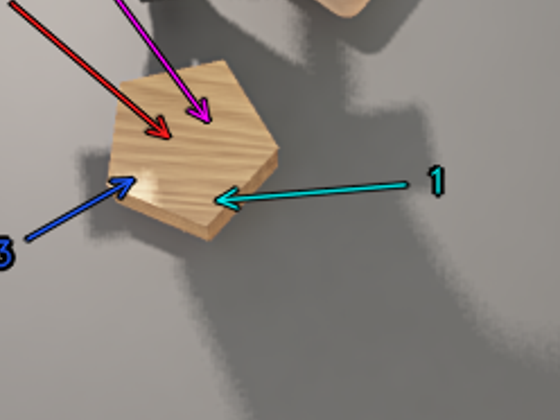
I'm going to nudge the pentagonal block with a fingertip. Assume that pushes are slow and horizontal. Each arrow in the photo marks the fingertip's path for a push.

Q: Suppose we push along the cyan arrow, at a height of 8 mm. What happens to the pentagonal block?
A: It slides, and turns clockwise by about 25° (seen from above).

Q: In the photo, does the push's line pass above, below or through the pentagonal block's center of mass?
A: Below it

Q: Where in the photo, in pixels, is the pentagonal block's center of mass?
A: (189, 149)

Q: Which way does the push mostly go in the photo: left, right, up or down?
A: left

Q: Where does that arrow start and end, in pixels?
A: From (405, 184) to (218, 200)
